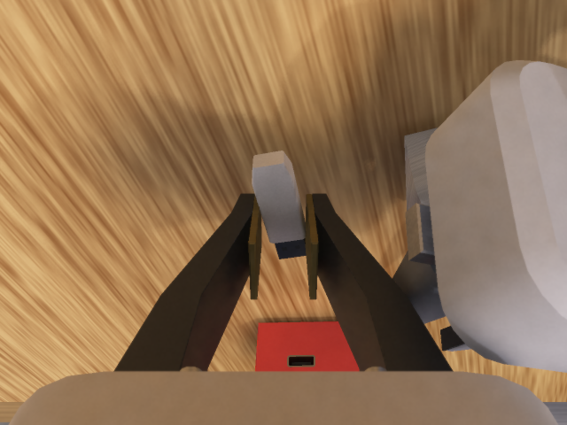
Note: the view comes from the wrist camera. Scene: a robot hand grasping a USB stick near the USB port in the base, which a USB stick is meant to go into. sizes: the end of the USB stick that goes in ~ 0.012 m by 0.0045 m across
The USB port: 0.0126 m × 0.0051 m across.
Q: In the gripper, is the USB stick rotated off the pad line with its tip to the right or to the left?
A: Right
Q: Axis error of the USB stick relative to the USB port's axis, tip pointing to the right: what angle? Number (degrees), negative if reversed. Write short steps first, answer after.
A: Tip at [293, 253]
30 mm back along its center line: [278, 197]
If it were straight, that would be at [290, 197]
The difference has a component of 11.5 px to the left
At about 2.74 px/mm, that's 11.5 / 2.74 = 4.2 mm
Its tail end leans asin(4.2 / 30) = 8° that way, so its tip points to the right
Answer: +8
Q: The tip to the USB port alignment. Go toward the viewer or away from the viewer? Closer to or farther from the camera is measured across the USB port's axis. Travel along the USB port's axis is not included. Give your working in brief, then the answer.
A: Tip at [293, 253], USB port at [301, 361]
Gap along the axis ≈ 77.9 mm
Pushed straight in, it lands at [300, 358]
Its miss has a component of 2.3 px away from the viewer
Scale that way ≈ 1.74 px/mm
Offset = 2.3 / 1.74 = 1.3 mm
Answer: Toward
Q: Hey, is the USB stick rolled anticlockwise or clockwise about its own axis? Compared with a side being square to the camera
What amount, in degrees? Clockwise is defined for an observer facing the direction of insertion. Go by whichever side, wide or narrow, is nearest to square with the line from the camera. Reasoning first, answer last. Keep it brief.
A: Across its tip, its midline runs from [279, 255] to [308, 251]
Square to the camera, that would run from [279, 257] to [307, 250]
So it's rolled about 10° clockwise
Answer: Clockwise, 10°
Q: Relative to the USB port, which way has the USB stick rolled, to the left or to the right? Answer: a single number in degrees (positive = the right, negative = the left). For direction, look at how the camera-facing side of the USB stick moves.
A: +1
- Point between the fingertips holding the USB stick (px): [283, 219]
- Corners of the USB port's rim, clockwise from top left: [288, 356], [313, 356], [313, 365], [288, 365]
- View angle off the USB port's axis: 31°
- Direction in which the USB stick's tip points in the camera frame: [0.20, 0.74, 0.64]
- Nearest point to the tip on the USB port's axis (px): [294, 256]
